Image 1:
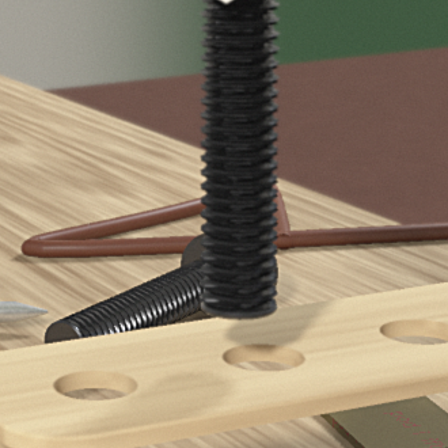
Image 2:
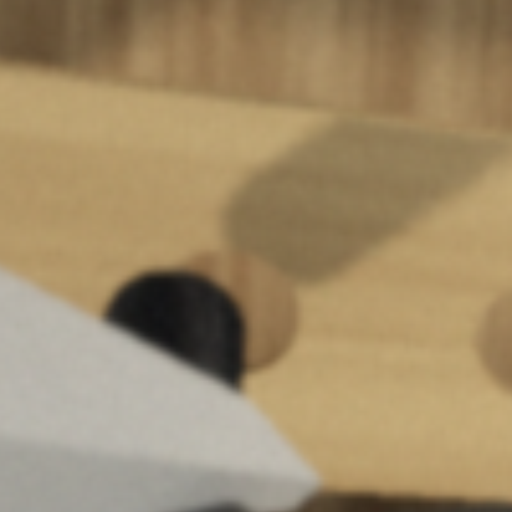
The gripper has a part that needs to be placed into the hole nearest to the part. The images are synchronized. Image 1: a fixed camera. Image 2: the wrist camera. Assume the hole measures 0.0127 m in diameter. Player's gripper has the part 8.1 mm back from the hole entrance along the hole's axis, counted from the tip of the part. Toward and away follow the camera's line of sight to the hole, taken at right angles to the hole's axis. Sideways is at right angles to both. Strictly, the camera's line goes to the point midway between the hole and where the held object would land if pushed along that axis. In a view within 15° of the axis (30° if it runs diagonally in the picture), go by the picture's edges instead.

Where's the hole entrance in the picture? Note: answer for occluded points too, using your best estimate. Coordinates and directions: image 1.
x=263, y=357
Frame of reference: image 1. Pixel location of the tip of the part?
x=238, y=310
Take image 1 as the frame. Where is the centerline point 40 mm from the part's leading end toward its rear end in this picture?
x=239, y=51
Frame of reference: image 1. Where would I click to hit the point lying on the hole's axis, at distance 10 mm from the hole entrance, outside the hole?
x=264, y=296
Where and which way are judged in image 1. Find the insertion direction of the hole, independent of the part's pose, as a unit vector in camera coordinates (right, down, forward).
[0.04, 0.97, 0.24]
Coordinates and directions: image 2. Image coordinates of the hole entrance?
x=227, y=313
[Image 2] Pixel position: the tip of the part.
x=175, y=327
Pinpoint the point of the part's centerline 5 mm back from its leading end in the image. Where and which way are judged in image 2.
x=172, y=343
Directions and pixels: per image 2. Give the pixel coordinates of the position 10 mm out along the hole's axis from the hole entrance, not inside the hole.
x=222, y=347
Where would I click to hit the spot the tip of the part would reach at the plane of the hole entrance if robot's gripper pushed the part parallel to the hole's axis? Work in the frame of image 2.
x=181, y=300
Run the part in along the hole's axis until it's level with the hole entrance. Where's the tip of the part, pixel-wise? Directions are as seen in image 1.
x=238, y=359
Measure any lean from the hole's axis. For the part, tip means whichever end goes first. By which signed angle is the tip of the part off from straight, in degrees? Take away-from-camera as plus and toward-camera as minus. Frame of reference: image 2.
+1.7°
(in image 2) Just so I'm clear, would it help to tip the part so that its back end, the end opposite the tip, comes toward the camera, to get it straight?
No
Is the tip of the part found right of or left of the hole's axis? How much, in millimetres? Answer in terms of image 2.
left, 4.0 mm
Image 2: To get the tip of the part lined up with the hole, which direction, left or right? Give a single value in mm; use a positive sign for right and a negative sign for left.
4.0
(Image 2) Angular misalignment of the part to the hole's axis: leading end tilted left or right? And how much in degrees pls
left, 0.4°
